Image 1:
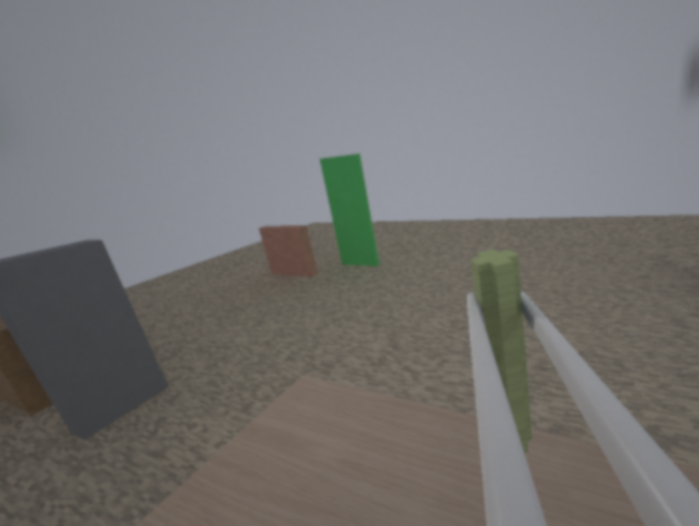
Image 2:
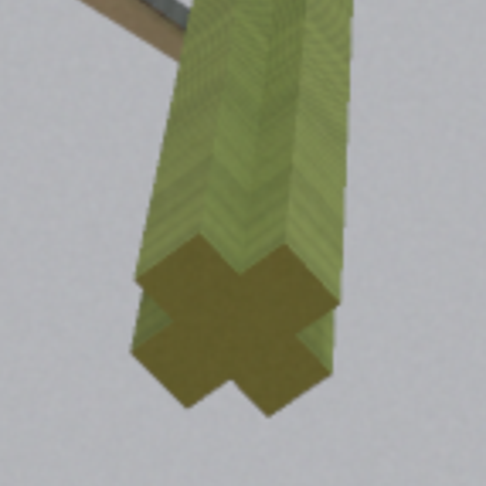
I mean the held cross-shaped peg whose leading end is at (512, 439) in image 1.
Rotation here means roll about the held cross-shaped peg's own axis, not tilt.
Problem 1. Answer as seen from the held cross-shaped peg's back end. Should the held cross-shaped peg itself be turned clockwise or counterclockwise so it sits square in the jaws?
clockwise
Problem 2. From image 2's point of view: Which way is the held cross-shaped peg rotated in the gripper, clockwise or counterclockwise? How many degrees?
15° clockwise
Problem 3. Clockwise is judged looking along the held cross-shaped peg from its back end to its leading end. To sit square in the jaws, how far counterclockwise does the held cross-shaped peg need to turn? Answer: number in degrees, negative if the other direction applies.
-15
